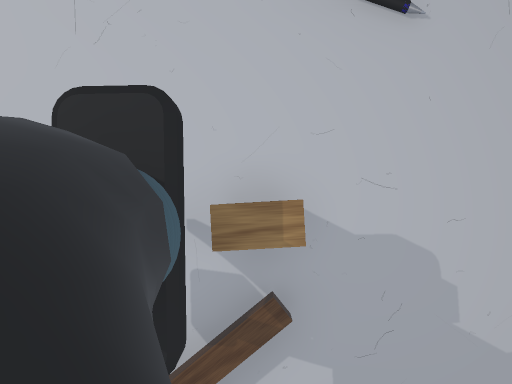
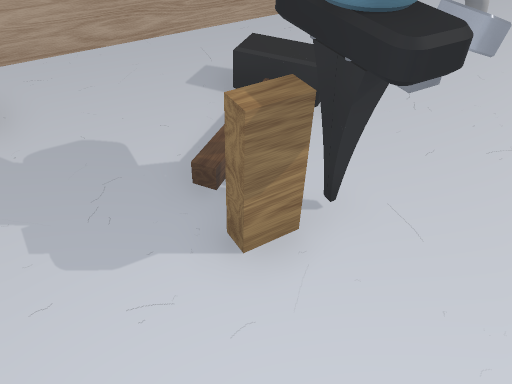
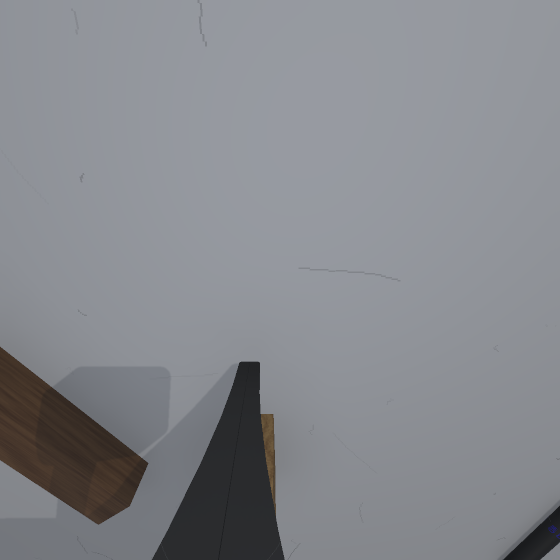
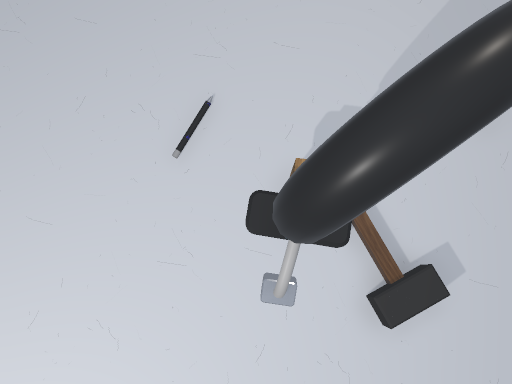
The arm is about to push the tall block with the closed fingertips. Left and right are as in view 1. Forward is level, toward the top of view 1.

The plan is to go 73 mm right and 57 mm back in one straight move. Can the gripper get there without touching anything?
No
